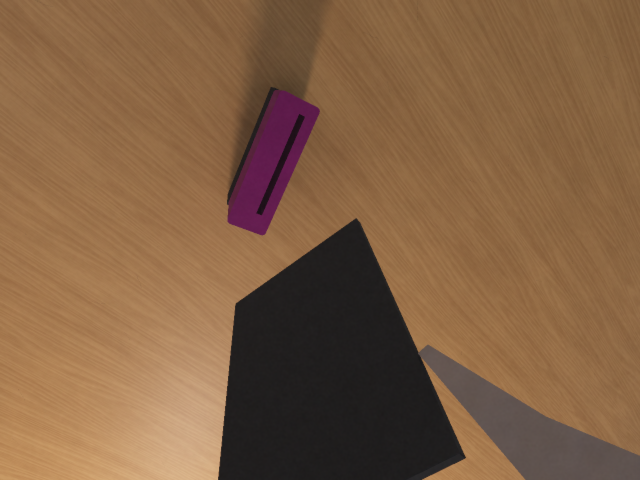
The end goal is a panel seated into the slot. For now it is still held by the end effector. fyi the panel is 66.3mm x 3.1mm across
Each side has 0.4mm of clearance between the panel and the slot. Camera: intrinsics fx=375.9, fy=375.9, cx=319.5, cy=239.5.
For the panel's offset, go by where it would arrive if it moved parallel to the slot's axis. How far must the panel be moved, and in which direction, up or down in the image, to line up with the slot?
24.5 mm up
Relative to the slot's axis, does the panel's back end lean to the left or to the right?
left
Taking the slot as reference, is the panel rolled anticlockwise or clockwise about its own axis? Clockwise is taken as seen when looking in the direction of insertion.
clockwise
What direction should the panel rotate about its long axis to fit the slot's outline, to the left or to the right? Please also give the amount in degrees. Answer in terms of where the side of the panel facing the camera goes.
26° left
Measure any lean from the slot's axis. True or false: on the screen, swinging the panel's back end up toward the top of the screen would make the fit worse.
False
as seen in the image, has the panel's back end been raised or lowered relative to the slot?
it's been lowered.
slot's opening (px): (279,166)
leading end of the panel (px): (295,264)
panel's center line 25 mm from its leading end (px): (299,303)
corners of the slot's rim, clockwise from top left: (299,113), (305,116), (261,215), (256,213)
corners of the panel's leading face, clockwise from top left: (235,303), (356,217), (360,222), (240,307)
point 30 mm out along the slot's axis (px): (285,177)
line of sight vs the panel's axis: 35°
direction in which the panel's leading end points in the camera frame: [-0.12, -0.52, 0.85]
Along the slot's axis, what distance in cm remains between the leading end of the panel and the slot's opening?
Hard to tell from nearly end-on: about 7.20 to 9.70 cm. A side view would help.
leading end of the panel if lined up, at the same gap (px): (302,209)
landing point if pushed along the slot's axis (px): (275,204)
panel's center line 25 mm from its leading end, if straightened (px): (304,293)
